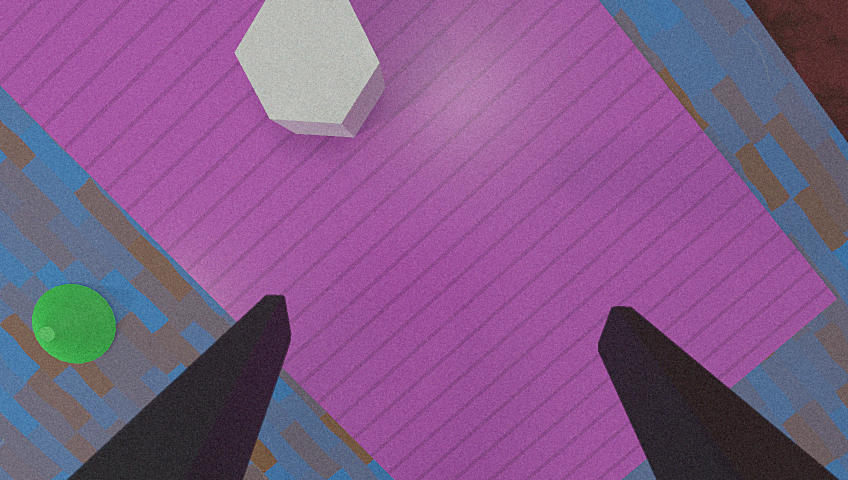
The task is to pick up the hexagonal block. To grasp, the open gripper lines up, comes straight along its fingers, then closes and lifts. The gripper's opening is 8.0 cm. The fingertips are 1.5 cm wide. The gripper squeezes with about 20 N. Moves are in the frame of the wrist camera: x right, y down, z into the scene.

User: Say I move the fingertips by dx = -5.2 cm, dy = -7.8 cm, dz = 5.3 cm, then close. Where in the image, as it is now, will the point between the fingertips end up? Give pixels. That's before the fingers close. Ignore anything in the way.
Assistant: (303, 89)

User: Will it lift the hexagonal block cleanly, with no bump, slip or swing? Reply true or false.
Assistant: false

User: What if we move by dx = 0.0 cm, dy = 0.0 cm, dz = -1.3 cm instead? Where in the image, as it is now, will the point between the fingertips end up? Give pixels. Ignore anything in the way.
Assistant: (452, 333)
